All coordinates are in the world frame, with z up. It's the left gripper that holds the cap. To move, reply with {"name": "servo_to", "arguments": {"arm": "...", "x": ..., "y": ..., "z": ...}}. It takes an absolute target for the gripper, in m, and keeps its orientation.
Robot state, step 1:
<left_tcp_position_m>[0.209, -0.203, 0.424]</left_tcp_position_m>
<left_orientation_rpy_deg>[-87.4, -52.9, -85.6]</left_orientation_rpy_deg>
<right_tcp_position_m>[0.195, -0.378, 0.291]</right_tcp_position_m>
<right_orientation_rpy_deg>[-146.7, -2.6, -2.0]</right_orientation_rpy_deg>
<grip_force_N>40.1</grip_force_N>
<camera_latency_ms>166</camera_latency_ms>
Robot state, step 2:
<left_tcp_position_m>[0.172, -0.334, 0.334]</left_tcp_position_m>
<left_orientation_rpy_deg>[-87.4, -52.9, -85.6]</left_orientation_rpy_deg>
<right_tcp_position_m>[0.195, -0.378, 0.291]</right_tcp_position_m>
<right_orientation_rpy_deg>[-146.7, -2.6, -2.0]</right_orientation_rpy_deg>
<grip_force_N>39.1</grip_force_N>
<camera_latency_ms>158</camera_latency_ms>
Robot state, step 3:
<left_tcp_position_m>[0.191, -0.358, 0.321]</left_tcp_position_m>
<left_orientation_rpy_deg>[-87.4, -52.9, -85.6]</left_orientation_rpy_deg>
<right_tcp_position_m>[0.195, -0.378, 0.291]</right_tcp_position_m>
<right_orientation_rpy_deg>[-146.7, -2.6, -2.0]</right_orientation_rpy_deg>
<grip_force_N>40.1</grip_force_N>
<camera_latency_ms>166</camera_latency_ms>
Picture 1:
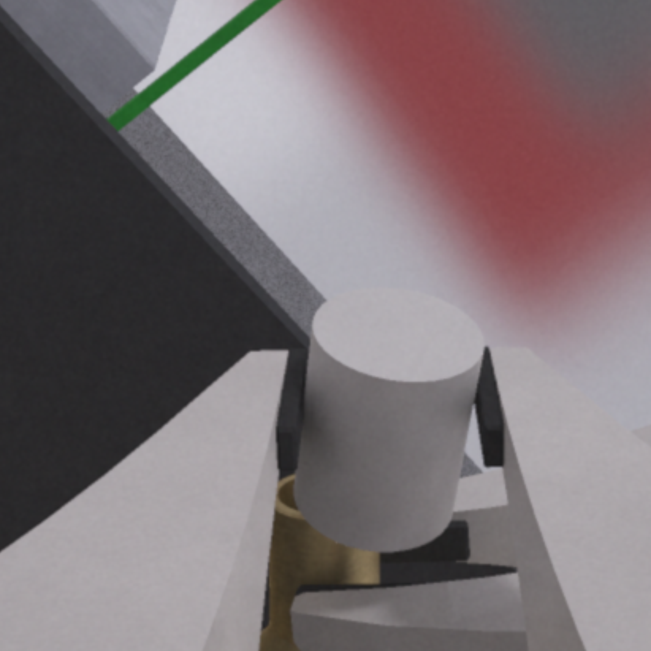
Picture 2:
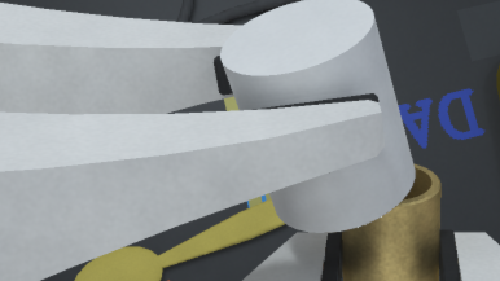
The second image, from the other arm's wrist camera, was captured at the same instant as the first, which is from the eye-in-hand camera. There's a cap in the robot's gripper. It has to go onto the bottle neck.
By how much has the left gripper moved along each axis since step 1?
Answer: [-0.018, -0.155, -0.103]

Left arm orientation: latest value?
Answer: [-87.4, -52.9, -85.6]
